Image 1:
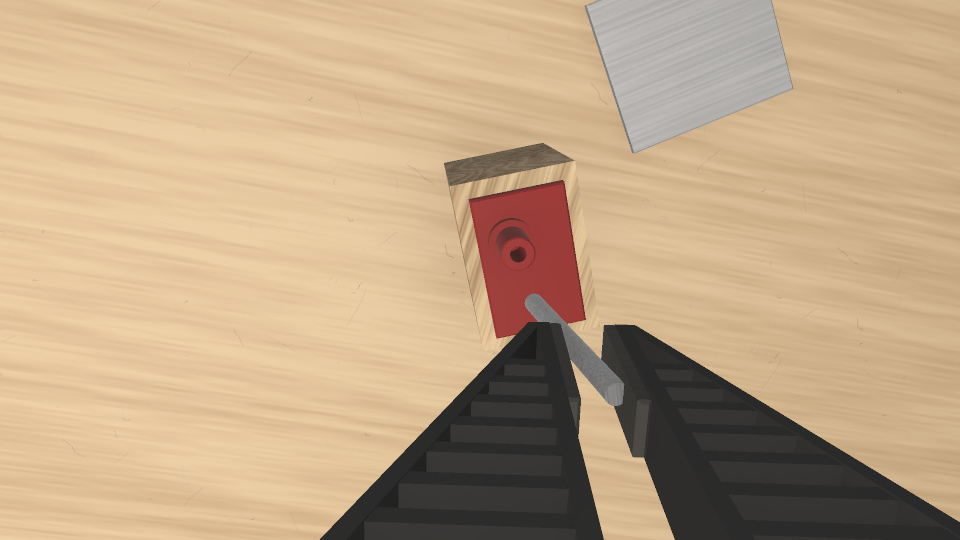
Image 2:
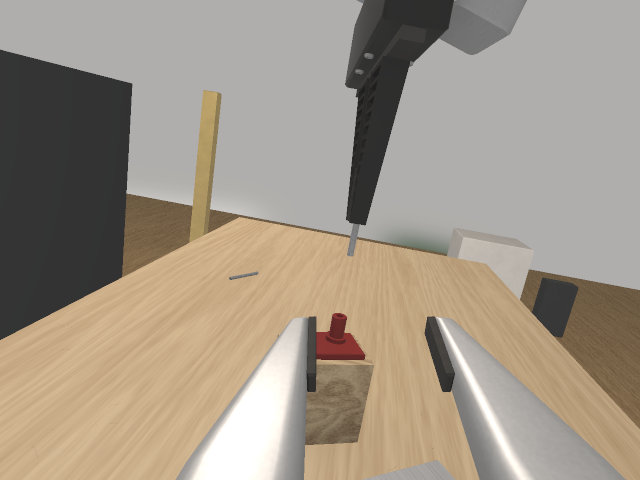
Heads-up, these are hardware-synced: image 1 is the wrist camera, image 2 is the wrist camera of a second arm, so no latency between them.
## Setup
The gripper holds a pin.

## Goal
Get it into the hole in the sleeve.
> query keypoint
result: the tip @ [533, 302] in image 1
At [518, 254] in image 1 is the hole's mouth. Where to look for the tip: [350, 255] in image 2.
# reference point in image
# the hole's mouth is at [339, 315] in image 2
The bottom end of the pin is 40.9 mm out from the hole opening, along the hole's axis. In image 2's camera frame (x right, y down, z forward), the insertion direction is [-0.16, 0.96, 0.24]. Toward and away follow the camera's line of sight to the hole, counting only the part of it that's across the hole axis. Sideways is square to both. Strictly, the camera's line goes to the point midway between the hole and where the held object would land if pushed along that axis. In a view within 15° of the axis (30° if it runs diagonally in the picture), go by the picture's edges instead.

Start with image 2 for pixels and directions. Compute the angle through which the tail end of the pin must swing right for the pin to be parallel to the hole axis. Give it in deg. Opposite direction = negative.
-1
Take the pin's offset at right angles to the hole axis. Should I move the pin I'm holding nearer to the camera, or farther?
I should move it nearer.
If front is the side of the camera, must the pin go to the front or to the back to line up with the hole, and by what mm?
To the front, 2.1 mm.
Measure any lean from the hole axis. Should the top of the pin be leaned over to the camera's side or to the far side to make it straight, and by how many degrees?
To the far side, 8 degrees.
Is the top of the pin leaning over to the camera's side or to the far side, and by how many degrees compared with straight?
To the camera's side, 8 degrees.
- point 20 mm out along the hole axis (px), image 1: [529, 274]
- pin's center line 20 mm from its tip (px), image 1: [563, 335]
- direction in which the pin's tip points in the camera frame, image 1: [-0.22, -0.28, 0.94]
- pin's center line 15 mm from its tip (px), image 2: [354, 233]
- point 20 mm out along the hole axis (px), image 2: [345, 287]
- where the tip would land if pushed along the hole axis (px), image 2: [339, 314]
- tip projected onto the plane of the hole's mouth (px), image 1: [510, 255]
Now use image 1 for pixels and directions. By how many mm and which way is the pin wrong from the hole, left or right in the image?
2.1 mm left
